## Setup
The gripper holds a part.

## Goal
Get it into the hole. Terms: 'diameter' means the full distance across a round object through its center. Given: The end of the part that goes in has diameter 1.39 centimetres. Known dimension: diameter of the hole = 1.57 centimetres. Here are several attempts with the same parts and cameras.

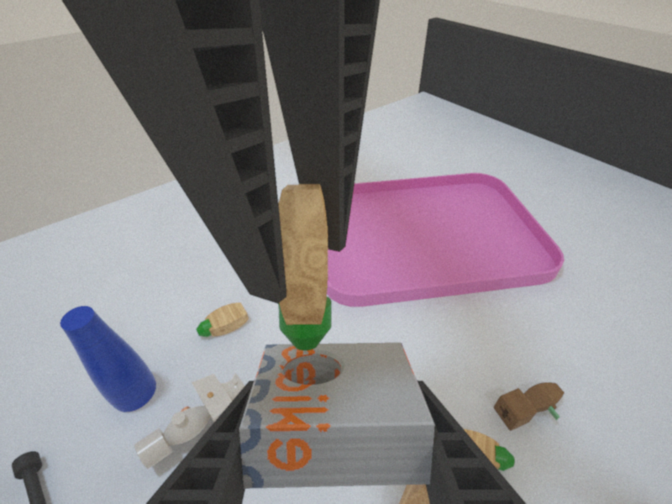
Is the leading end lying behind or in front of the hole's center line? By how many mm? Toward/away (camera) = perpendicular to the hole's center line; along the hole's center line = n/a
behind, 1.4 mm

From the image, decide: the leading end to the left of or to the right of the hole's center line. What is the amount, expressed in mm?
left, 1.5 mm
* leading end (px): (306, 344)

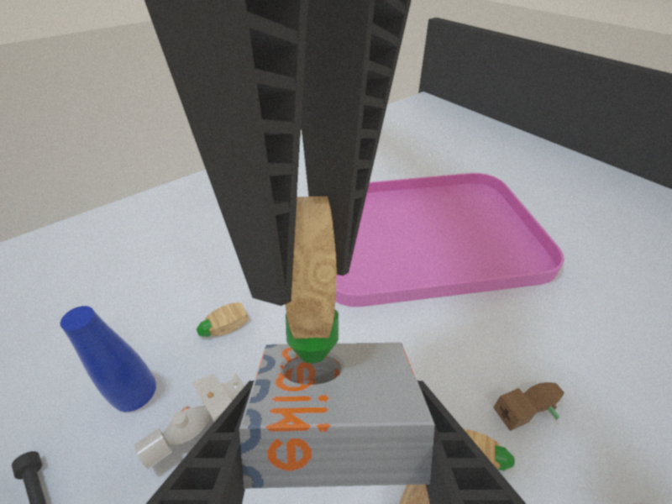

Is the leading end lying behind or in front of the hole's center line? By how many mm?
0.0 mm

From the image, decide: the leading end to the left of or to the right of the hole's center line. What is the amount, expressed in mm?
right, 0.2 mm
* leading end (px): (312, 357)

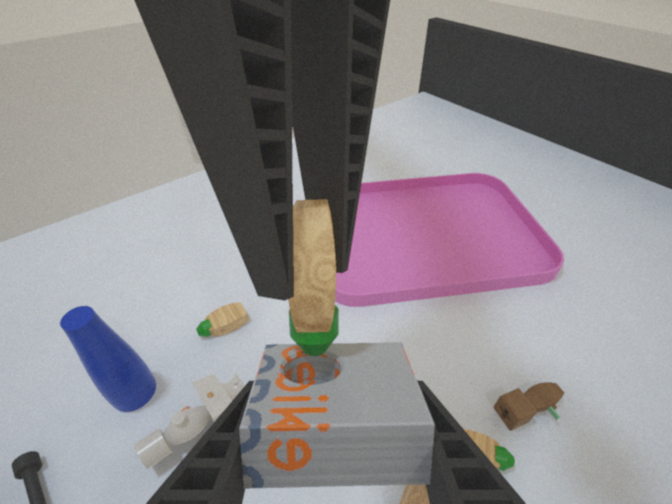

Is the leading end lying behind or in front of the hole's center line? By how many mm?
behind, 6.6 mm

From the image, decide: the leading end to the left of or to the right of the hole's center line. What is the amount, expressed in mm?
right, 0.8 mm
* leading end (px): (314, 350)
